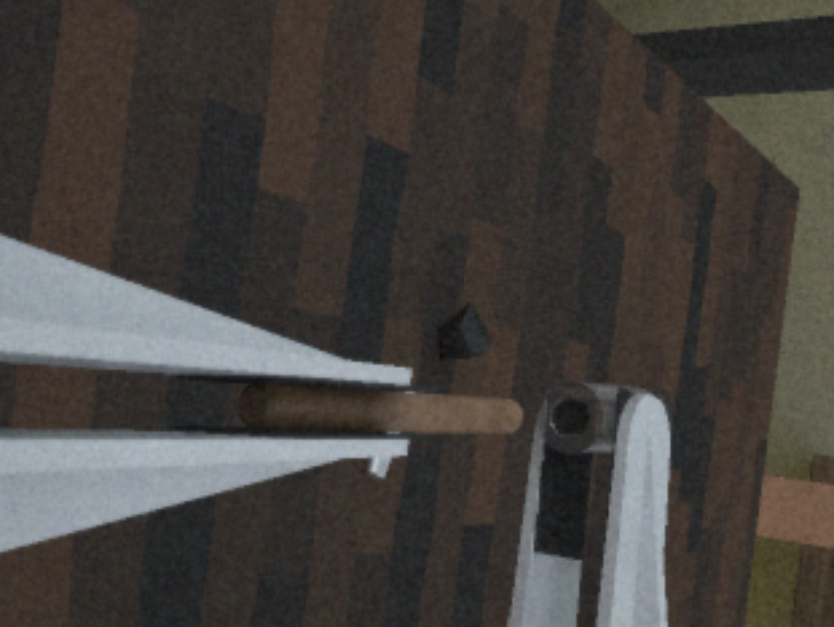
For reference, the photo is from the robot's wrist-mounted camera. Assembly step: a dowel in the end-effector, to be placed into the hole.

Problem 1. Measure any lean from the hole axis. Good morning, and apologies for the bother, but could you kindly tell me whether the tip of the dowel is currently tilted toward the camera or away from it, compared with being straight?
Away
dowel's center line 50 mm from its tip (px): (350, 409)
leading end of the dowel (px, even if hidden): (509, 416)
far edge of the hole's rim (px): (551, 416)
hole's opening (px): (569, 417)
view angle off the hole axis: 27°
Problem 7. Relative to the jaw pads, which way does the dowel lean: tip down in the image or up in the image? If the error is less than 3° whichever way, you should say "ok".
ok
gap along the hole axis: 11 mm
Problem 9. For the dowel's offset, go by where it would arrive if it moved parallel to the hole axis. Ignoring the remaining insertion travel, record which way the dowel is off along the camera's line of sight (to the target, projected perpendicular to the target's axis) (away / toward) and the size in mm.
Away, 7 mm
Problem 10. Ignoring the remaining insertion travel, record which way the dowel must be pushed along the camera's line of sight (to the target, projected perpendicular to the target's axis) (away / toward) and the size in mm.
Toward, 7 mm
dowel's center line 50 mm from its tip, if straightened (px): (337, 410)
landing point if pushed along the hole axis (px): (537, 417)
